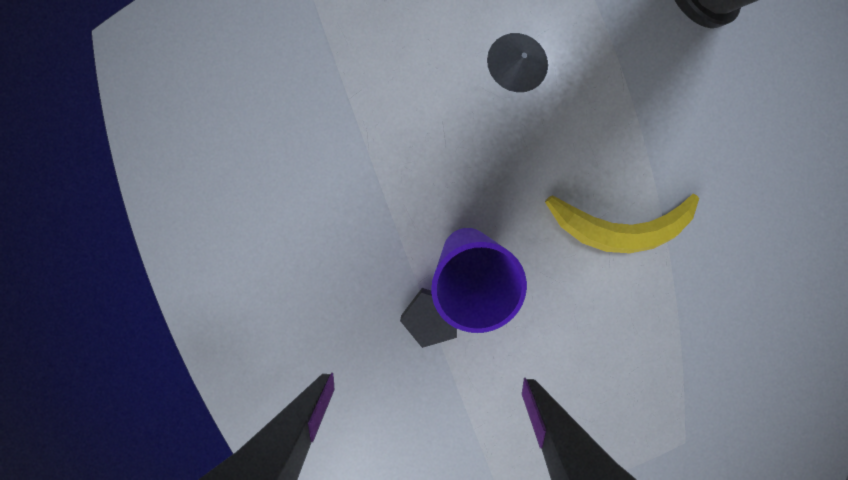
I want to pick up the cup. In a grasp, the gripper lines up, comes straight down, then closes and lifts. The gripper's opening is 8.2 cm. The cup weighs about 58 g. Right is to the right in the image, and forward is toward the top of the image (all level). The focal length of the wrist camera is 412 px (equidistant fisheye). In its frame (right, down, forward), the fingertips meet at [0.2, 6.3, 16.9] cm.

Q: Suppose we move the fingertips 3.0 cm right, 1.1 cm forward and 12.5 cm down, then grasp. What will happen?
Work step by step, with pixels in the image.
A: Open fingertips: [415, 276] and [530, 278]
Their height above the table: 8.4 cm
Way in: clear.
The fingers overlap it by 2.2 cm from their tips.
Width at the pads: 6.2 cm
Once gripped, the pads press on it head-on.
Weight: about 58 g
Center of mass: [472, 267], 0.3 cm horizontally from the middle of where it's gripped
The pads can hold that.
Answer: It's held firmly, and lifts cleanly.

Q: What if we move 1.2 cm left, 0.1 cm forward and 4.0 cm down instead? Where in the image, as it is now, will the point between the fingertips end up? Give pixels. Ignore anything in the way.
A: [406, 343]

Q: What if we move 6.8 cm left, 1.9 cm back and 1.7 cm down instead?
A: [293, 393]

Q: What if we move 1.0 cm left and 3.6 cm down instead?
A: [410, 348]

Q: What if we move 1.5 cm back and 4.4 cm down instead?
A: [429, 367]
